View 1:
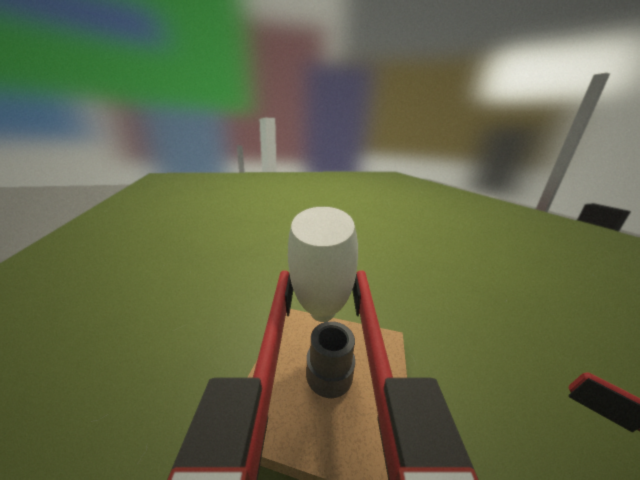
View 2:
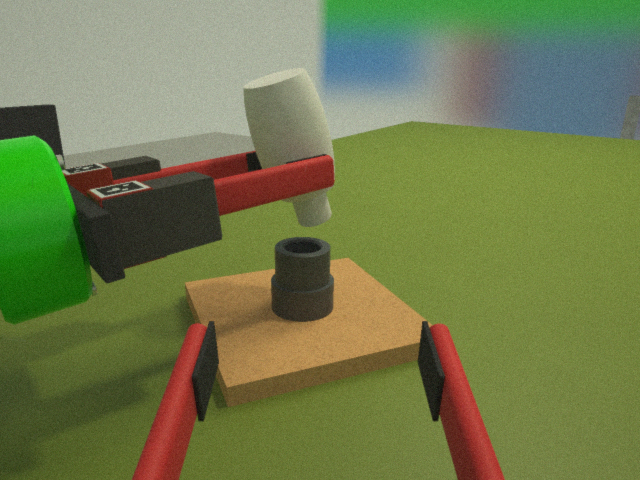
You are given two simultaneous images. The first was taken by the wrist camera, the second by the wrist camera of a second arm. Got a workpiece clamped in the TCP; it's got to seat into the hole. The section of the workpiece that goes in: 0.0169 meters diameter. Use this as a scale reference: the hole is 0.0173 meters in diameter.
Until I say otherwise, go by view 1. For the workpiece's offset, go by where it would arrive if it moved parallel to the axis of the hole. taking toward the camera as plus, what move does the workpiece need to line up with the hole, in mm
+11.4 mm

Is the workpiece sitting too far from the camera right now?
Yes

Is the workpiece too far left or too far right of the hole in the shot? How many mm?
Left, 7.4 mm

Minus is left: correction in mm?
7.4 mm

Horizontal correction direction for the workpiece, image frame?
right

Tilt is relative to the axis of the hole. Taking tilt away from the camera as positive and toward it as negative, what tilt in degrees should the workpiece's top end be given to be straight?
+17°

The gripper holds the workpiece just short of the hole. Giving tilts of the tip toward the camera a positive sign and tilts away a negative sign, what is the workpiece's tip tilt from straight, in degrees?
-17°
